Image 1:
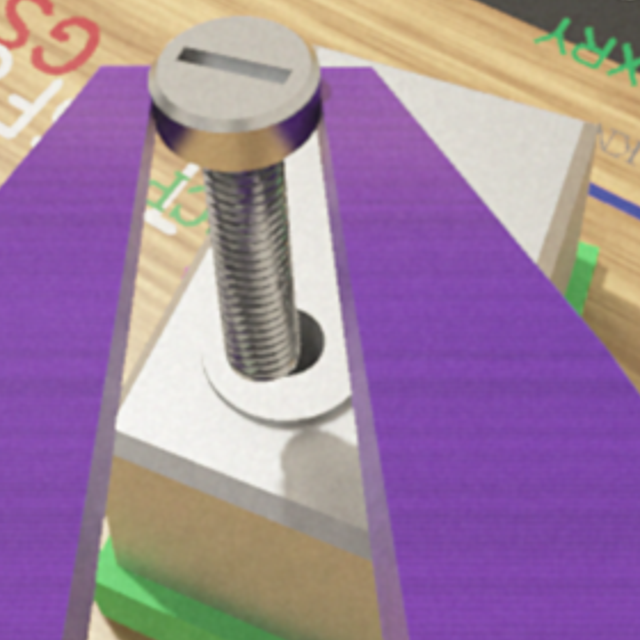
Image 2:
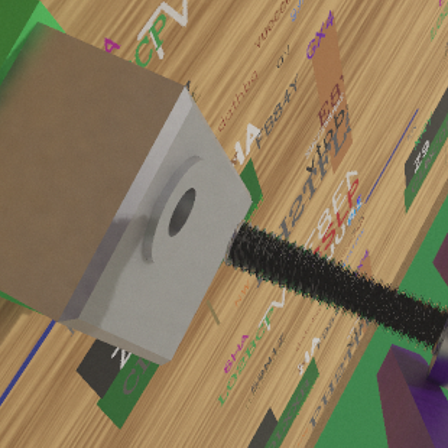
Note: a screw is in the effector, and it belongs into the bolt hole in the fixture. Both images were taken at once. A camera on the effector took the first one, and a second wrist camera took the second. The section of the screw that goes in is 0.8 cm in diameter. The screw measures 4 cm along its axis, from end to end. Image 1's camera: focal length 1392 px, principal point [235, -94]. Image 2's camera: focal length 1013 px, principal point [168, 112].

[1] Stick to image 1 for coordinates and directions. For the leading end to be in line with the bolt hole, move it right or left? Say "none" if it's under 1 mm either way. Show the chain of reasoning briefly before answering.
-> Leading end at [262, 352], bolt hole at [285, 340]
Gap along the axis ≈ 12.7 mm
Pushed straight in, it lands at [266, 418]
Its miss has a component of 23.4 px left
Scale that way ≈ 8.9 px/mm
Offset = 23.4 / 8.9 = 2.6 mm
Final answer: right
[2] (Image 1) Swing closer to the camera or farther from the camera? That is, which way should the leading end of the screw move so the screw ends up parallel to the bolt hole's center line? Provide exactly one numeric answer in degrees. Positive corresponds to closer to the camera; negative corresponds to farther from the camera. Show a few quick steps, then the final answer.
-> If it were straight, the screw would be seen about 33° from end-on
It's seen about 38° from end-on
Its tail end leans 38 - 33 = 5° farther from the camera, so its leading end points closer to the camera
Final answer: -5
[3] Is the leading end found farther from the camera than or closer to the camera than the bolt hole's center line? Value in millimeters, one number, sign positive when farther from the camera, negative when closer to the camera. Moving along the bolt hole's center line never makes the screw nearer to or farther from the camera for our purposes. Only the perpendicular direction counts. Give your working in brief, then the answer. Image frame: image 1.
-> Image 1: leading end at [262, 352], bolt hole at [285, 340]
Image 2: leading end at [233, 241], bolt hole at [182, 212]
Let g be the gap along the axis, d the offset away from image 1's camera, and s the offset to the right in image 1
s ≈ -2.6 mm
In image 1 it looks -1.1 mm out along the axis: 0.54 g + 0.84 d + 0.01 s = -1.1
In image 2 it looks 9.2 mm out along the axis: 0.95 g + 0.28 d + 0.1 s = 9.2
Solving: g = 12.8 mm, d = -9.5 mm
Final answer: -9.5
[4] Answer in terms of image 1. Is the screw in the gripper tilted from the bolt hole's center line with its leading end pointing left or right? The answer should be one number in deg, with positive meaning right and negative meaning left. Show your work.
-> Leading end at [262, 352]
30 mm back along its center line: [241, 143]
If it were straight, that would be at [250, 165]
The difference has a component of 8.1 px left
At about 11.0 px/mm, that's 8.1 / 11.0 = 0.7 mm
Its tail end leans asin(0.7 / 30) = 1° that way, so its leading end points right
Final answer: +1
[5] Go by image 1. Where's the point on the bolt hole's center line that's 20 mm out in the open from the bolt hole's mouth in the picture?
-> [280, 233]
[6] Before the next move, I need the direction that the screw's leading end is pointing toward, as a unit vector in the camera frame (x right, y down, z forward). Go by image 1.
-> [0.08, 0.82, 0.57]
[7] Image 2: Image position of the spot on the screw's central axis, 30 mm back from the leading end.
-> [416, 319]
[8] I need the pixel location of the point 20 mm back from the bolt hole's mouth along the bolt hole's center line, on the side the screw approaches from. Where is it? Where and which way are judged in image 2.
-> [287, 263]
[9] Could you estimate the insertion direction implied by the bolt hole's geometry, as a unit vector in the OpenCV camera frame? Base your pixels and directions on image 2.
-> [-0.85, -0.39, 0.35]
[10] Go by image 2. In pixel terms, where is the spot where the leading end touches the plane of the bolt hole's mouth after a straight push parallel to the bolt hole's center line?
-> [164, 207]
